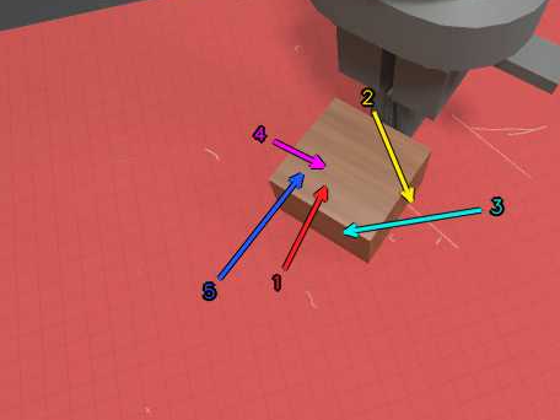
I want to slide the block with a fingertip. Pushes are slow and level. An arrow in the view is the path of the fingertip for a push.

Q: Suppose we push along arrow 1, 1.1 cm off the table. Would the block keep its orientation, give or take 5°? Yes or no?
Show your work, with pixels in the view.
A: The push goes from [284, 268] to [324, 188].
In the view, it goes mostly up.
The center of mass is at [351, 181]. Projected to the push's height, it's at [352, 185].
The push's line passes left of the center of mass.
Pushing up, left of the center of mass, turns it clockwise.
Answer: No
